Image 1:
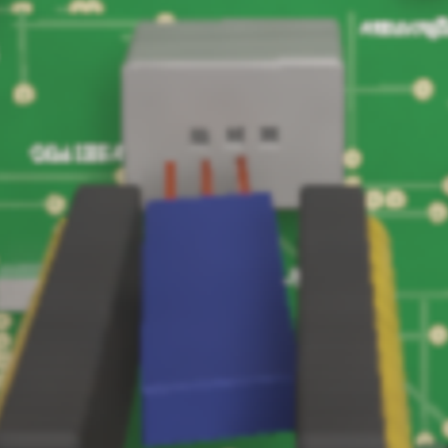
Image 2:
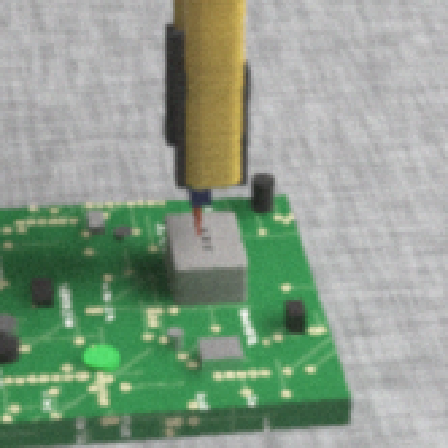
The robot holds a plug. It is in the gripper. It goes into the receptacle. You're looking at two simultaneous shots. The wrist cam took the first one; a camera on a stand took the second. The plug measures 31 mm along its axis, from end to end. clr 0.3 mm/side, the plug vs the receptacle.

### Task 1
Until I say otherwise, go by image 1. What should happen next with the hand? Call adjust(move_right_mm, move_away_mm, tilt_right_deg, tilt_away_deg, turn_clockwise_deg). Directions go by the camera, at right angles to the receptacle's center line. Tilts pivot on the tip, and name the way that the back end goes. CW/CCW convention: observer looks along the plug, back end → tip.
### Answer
adjust(2.6, -1.8, -6, 0, 0)

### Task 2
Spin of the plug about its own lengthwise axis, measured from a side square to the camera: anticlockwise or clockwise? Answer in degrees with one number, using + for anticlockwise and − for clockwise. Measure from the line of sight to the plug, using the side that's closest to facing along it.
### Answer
-3

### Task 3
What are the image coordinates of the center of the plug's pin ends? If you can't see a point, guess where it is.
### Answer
[205, 163]

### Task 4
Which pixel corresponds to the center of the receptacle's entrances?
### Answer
[234, 137]

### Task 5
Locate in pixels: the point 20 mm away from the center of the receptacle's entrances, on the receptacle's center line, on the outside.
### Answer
[224, 270]

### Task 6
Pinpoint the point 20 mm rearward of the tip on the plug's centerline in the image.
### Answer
[214, 303]

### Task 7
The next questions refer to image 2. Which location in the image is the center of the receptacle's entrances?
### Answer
[205, 238]

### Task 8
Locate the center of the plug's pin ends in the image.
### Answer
[196, 224]

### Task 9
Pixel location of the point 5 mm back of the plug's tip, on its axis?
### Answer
[197, 205]

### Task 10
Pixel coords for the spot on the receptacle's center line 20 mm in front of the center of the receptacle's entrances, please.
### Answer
[206, 157]

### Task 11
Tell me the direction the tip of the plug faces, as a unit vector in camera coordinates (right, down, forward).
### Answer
[-0.10, 0.81, 0.58]

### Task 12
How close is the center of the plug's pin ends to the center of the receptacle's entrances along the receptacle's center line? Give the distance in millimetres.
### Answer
2 mm

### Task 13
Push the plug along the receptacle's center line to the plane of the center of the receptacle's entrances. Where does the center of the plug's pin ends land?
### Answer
[196, 232]

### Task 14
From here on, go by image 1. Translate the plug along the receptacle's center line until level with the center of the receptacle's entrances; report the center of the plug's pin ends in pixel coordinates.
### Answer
[206, 152]
